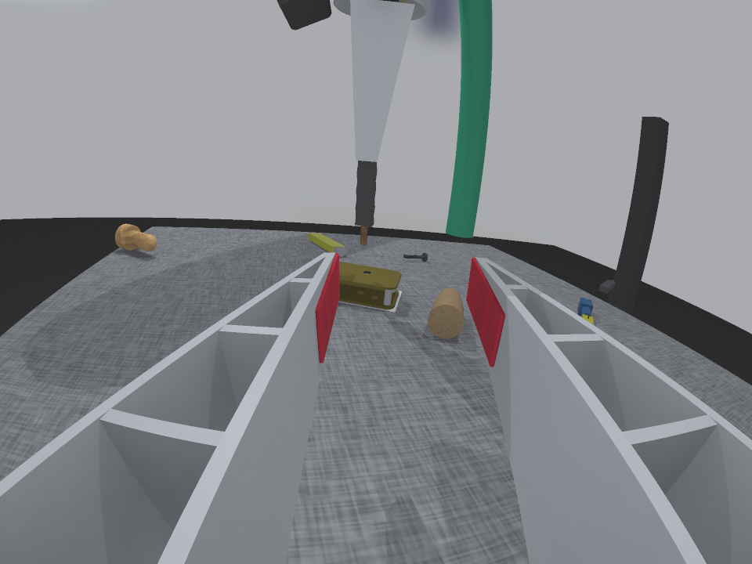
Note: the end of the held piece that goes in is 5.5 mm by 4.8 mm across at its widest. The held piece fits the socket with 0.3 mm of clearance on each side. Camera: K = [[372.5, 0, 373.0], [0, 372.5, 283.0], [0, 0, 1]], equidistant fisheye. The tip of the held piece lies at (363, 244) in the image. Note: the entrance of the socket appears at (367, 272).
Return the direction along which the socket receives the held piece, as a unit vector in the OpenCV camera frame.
[-0.10, 0.92, 0.38]

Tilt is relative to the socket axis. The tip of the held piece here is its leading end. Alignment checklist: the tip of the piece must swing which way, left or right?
left

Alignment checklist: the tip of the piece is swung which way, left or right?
right

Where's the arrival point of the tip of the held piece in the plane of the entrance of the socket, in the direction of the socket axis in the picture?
(360, 273)

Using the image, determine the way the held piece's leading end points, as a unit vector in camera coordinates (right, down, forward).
[-0.05, 0.87, 0.48]

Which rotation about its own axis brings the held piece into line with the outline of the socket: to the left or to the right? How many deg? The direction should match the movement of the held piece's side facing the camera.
Hard to tell from this view: somewhere between 5.0° left and 54.0° right. I'd look again from closer, or from another side.

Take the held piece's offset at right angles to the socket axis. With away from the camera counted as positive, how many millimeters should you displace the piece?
3.4 mm

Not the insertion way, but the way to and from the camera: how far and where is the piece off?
3.4 mm too close to the camera

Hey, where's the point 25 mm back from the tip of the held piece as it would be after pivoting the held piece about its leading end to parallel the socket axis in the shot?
(366, 210)
